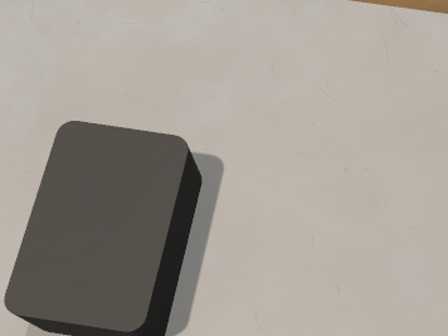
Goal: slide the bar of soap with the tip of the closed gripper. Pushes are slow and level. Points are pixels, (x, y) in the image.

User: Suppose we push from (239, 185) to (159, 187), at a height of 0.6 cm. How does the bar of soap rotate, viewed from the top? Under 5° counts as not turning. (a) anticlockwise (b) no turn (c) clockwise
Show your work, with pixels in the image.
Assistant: In the image, it goes mostly left.
The center of mass is at (111, 234). Projected to the push's height, it's at (116, 240).
The push's line passes above the center of mass.
Pushing left, above the center of mass, turns it counterclockwise.
Answer: a
